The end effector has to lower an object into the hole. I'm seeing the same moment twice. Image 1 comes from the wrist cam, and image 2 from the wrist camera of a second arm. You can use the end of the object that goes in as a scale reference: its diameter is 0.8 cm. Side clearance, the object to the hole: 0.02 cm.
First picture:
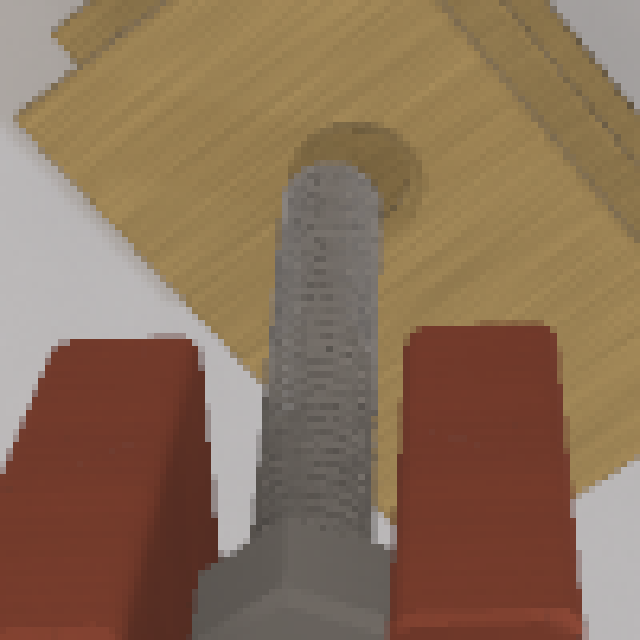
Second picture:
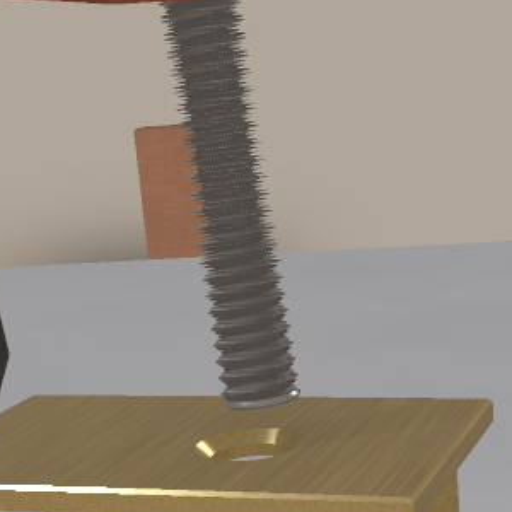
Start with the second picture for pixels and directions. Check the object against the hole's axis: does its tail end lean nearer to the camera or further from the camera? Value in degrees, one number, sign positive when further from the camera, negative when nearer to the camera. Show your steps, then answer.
If it were straight, the object would be seen about 75° from end-on
It's seen about 80° from end-on
Its tail end leans 80 - 75 = 5° further from the camera, so its tip points nearer to the camera
So: 5

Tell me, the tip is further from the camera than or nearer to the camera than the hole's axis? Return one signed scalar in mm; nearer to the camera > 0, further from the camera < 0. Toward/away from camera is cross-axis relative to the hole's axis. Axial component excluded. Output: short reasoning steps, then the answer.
The second picture: tip at (262, 401), hole at (249, 443)
The first picture: tip at (331, 202), hole at (356, 184)
Let g be the gap along the axis, d the offset away from the second picture's camera, and s the offset to the right in the second picture
s ≈ 1.7 mm
In the second picture it looks 4.1 mm out along the axis: 0.96 g + 0.28 d = 4.1
In the first picture it looks 1.6 mm out along the axis: 0.41 g + 0.83 d - 0.36 s = 1.6
Solving: g = 4.1 mm, d = 0.6 mm
So: -0.6

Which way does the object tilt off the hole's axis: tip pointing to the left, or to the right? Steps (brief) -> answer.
Tip at (262, 401)
30 mm back along its center line: (214, 95)
If it were straight, that would be at (232, 93)
The difference has a component of 18.8 px to the left
At about 10.6 px/mm, that's 18.8 / 10.6 = 1.8 mm
Its tail end leans asin(1.8 / 30) = 3° that way, so its tip points to the right
So: Right
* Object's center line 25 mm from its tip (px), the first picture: (321, 382)
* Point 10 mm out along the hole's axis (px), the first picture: (351, 237)
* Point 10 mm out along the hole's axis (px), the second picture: (240, 346)
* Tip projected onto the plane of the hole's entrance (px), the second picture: (266, 440)
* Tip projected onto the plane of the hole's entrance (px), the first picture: (333, 181)

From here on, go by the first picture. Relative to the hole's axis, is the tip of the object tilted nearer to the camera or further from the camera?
Nearer
